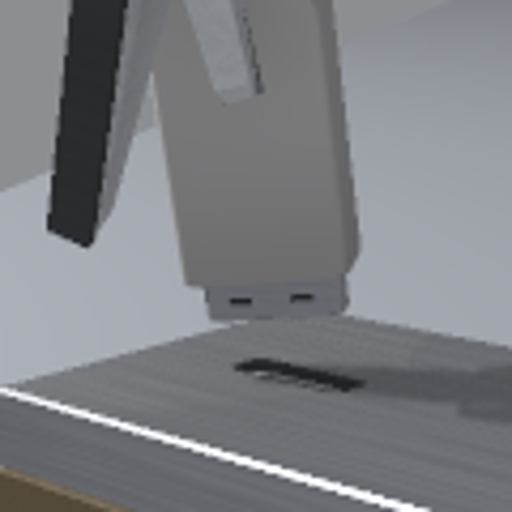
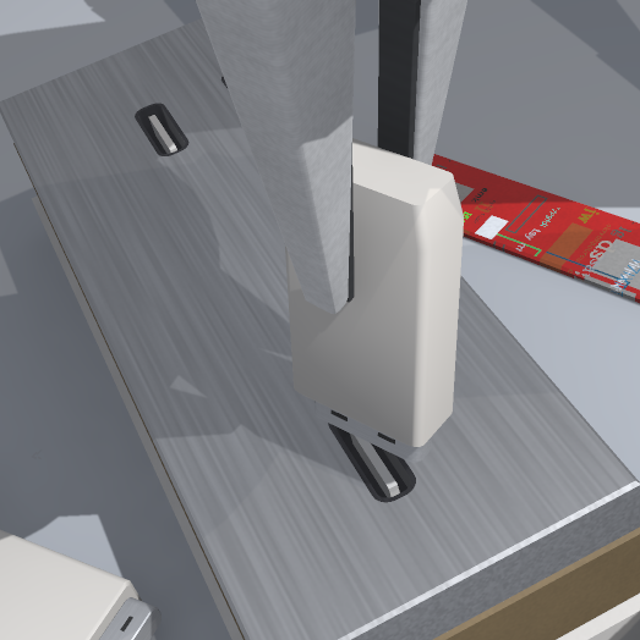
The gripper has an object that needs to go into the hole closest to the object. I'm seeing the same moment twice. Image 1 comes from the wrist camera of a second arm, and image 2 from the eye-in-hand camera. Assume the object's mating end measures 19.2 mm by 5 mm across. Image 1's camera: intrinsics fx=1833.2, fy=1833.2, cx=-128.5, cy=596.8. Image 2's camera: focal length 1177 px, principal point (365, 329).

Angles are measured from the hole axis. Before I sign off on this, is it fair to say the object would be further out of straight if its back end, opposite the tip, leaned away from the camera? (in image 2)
Yes

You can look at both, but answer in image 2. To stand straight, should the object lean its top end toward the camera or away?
toward

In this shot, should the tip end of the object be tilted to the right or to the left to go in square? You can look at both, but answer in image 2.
It should be tilted to the right.

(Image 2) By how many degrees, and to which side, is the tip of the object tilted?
11° to the left

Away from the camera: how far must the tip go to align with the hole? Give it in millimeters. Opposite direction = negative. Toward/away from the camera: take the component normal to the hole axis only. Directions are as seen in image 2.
3

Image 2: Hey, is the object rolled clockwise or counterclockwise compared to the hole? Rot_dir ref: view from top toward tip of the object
Counterclockwise

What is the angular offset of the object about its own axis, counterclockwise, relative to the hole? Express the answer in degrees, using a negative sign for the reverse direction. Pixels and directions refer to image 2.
31
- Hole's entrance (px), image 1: (297, 375)
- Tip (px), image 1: (278, 312)
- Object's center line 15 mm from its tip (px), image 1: (263, 208)
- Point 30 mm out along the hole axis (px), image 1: (299, 154)
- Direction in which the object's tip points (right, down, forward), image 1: [0.23, 0.85, 0.47]
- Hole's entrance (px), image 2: (370, 450)
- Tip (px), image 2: (372, 430)
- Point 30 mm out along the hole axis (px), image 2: (332, 319)
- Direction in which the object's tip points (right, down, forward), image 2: [0.01, 0.76, 0.65]
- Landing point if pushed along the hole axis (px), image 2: (381, 464)
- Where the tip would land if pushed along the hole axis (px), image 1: (277, 371)
